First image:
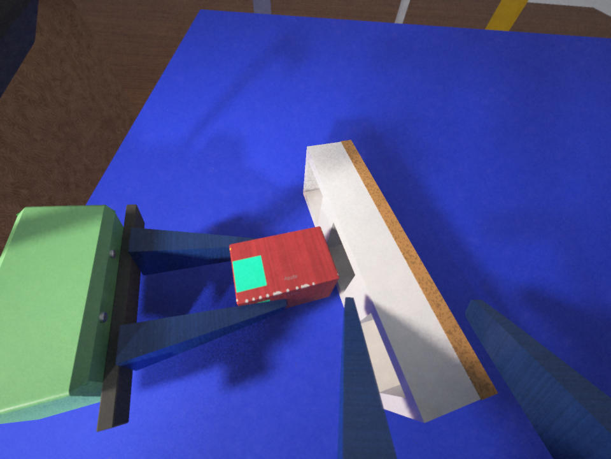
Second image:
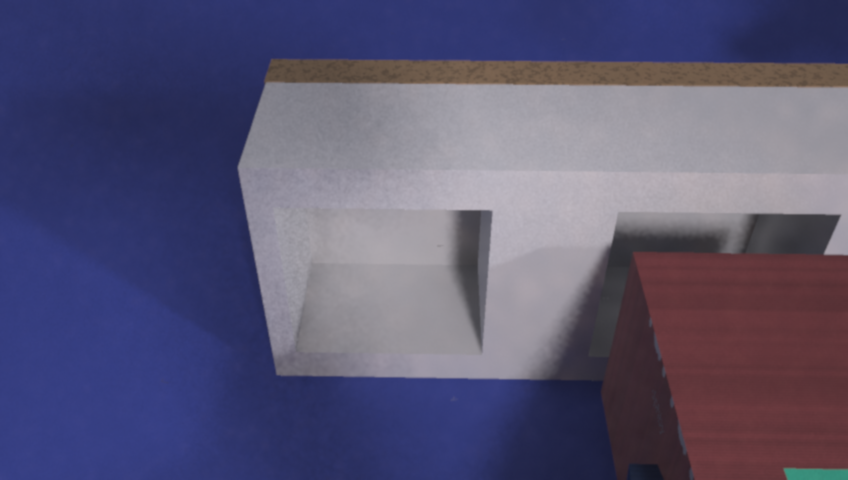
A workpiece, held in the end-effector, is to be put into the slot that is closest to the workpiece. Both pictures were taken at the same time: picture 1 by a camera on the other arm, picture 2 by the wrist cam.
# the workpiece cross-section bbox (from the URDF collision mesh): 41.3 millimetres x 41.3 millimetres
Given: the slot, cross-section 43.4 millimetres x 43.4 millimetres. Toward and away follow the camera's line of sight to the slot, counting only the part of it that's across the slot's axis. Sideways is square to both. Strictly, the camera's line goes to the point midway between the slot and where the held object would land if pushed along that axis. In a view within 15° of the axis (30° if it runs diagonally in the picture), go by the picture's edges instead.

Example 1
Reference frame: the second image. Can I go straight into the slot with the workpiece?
Yes. It's lined up and straight, so slide it straight in.
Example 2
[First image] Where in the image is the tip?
x=325, y=262
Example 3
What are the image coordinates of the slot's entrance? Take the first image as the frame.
x=338, y=259
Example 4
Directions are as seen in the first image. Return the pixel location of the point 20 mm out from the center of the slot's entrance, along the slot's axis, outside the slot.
x=313, y=265
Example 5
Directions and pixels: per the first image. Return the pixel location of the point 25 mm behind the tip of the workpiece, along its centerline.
x=294, y=270
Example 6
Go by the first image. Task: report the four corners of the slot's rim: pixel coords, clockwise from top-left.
x=333, y=221, x=355, y=275, x=342, y=294, x=325, y=248
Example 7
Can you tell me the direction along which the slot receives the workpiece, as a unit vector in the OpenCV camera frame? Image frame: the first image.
[0.96, -0.20, 0.20]
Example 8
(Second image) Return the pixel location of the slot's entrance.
x=704, y=291
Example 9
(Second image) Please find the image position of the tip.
x=717, y=326
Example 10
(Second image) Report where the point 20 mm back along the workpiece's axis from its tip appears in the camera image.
x=745, y=406
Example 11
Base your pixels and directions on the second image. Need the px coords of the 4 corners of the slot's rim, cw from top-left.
x=618, y=211, x=841, y=214, x=777, y=359, x=588, y=356
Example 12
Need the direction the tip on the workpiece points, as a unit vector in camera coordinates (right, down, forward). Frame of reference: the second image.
[0.02, -0.65, 0.76]
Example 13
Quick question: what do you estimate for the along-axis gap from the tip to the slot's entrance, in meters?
0.0103
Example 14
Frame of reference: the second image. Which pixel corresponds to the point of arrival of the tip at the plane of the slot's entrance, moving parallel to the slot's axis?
x=704, y=290
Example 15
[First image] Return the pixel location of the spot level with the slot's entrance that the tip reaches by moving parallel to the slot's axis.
x=338, y=259
